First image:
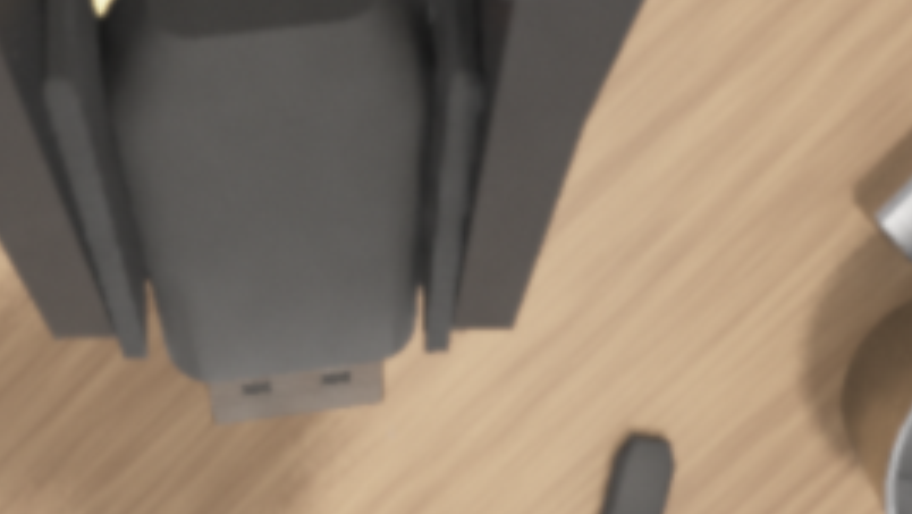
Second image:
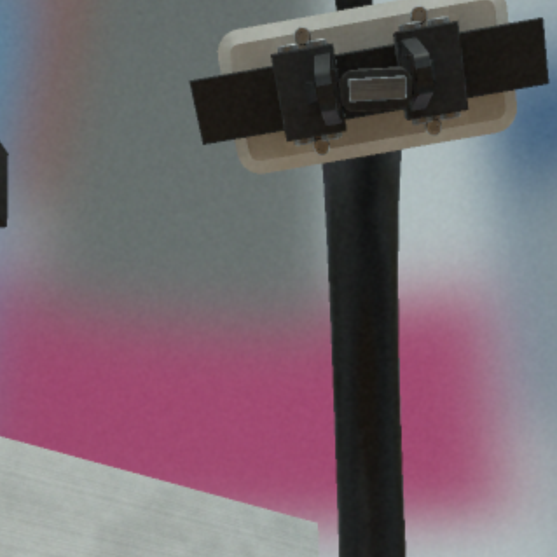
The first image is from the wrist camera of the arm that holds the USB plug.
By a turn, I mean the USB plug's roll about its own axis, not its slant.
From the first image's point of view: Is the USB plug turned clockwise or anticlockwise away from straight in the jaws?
Anticlockwise
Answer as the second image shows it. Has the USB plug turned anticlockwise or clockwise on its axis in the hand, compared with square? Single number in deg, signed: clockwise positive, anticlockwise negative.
6
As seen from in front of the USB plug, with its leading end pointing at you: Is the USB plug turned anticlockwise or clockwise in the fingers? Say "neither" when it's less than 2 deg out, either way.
Clockwise
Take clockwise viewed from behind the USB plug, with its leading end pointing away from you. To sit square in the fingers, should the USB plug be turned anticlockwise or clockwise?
Clockwise
